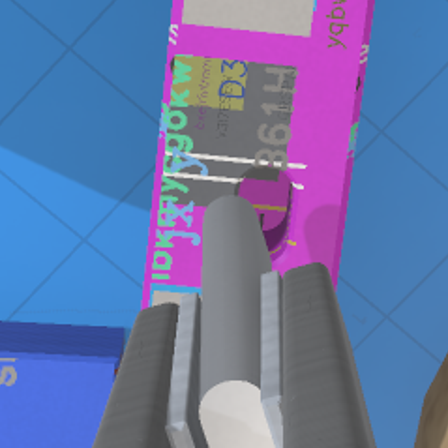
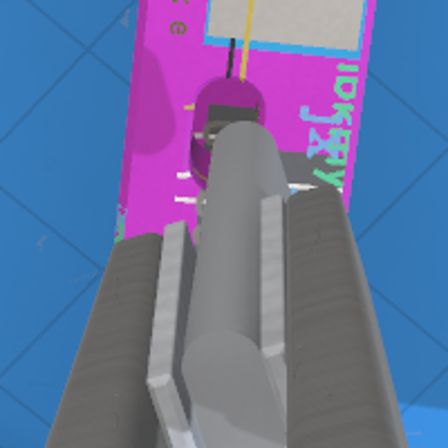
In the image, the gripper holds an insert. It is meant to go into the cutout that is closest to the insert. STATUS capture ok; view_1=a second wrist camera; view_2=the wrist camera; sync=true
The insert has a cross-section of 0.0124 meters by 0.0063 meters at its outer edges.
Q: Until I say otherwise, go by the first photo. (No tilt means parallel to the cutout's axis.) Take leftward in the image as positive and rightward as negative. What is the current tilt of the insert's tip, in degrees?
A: 2°
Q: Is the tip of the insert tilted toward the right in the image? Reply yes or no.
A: no
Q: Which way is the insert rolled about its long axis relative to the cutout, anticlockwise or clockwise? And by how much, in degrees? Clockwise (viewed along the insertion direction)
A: anticlockwise, 22°
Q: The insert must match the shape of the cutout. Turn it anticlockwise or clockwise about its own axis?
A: clockwise
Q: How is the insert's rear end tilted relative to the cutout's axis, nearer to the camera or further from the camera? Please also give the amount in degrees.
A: further, 1°
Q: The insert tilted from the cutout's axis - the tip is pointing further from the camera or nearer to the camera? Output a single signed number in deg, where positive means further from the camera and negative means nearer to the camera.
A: -1
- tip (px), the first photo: (237, 243)
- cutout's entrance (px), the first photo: (263, 217)
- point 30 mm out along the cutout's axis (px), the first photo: (263, 342)
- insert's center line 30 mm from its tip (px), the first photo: (242, 385)
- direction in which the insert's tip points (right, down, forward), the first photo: [-0.06, -0.23, 0.97]
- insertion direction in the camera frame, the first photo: [-0.03, -0.21, 0.98]
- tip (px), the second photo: (253, 179)
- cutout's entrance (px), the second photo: (224, 138)
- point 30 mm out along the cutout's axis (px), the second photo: (216, 289)
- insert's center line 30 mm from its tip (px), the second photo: (239, 341)
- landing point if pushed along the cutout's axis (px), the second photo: (253, 143)
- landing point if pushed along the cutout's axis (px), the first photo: (238, 214)
